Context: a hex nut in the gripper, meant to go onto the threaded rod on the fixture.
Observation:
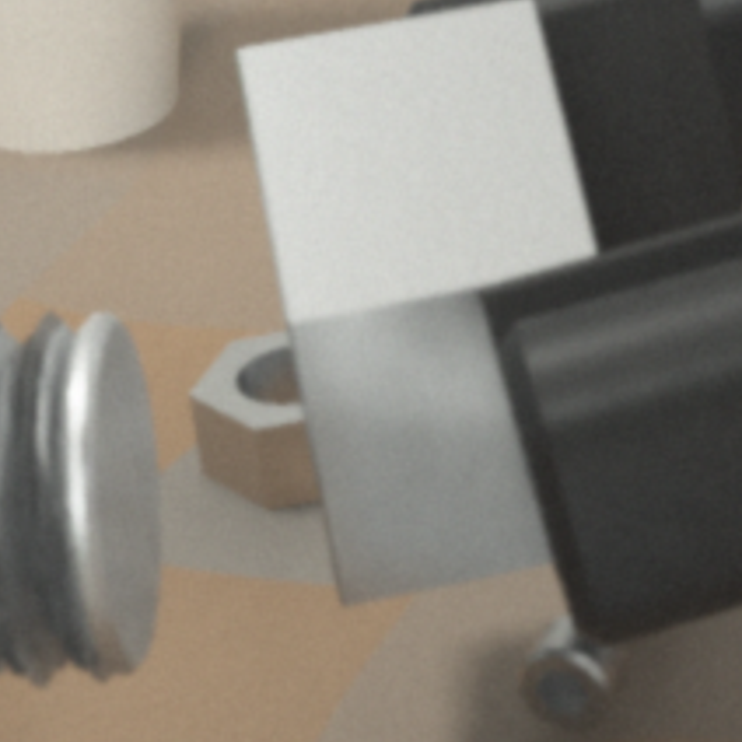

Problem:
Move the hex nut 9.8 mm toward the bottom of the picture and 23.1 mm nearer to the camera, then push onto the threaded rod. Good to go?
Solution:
Not yet. Swing the hex nut's rear end 7° toward the bottom of the picture and 8° nearer to the camera, pivoting on its leading end. Then make that move, and slide it straight on.
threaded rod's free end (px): (129, 492)
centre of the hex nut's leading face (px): (288, 332)
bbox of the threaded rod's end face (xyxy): [94, 323, 161, 664]
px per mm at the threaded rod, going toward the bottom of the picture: 15.8
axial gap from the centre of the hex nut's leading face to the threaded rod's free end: 7.4 mm
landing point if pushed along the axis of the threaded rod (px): (181, 340)
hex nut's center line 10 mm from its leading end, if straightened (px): (430, 321)
